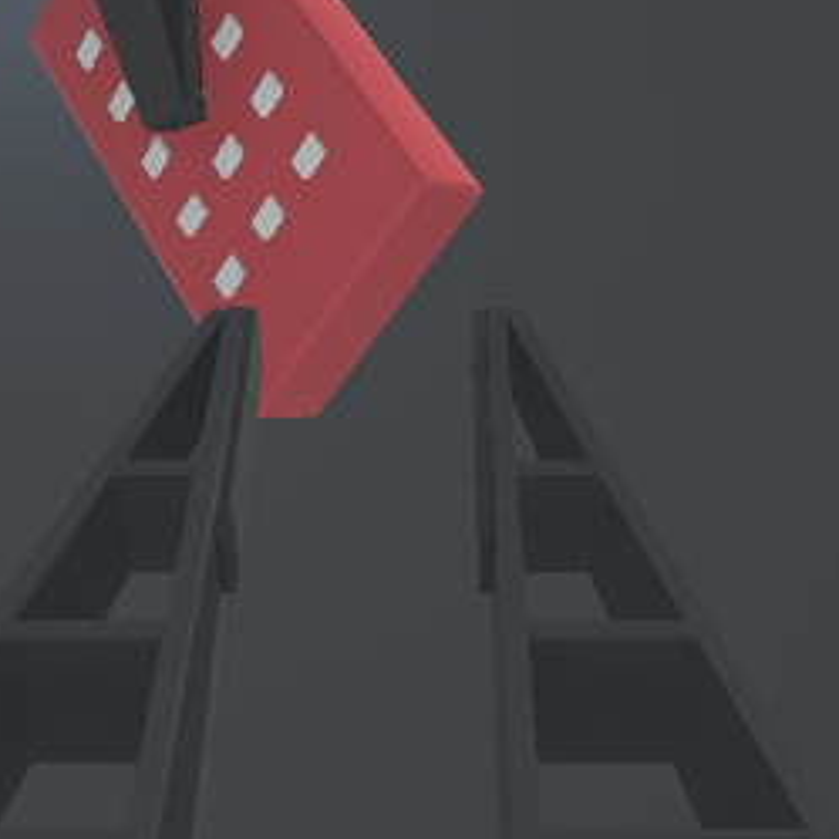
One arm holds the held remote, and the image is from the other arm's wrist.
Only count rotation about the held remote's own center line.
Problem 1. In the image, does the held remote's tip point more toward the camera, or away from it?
toward
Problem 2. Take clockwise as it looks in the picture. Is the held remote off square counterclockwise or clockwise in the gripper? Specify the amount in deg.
5.3 degrees clockwise
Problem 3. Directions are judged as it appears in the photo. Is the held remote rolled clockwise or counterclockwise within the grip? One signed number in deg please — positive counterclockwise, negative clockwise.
-5.3
